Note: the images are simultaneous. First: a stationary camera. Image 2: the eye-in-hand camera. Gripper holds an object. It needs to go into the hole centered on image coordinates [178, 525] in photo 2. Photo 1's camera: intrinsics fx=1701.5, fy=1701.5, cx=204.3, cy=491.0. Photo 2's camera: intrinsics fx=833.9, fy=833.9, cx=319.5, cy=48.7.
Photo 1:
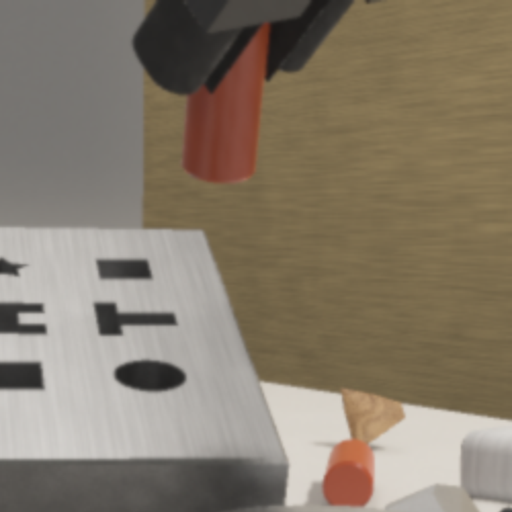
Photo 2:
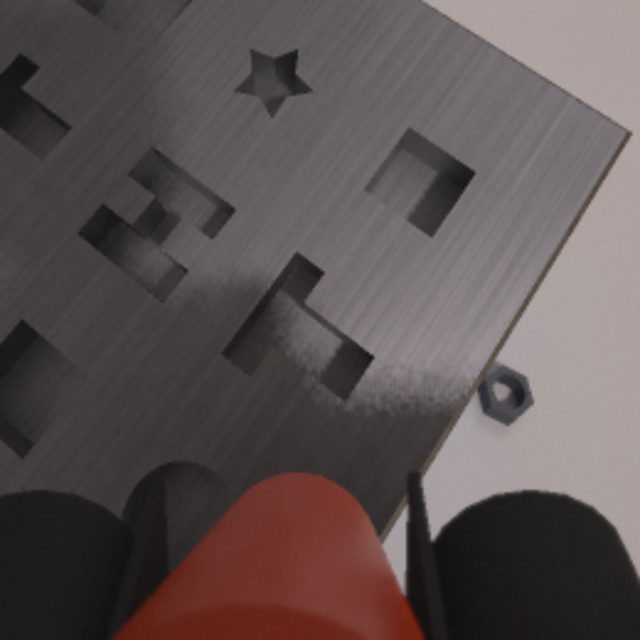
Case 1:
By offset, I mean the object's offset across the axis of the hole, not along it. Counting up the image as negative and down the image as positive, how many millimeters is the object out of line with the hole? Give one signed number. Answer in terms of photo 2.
-0.7 mm
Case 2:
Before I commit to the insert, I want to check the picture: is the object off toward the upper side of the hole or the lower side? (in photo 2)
It's off toward the upper side in the picture.
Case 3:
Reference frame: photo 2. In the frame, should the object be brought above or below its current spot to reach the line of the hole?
Below
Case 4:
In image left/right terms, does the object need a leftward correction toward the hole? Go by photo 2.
Yes
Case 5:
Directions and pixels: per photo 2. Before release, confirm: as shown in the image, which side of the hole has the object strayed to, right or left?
Right
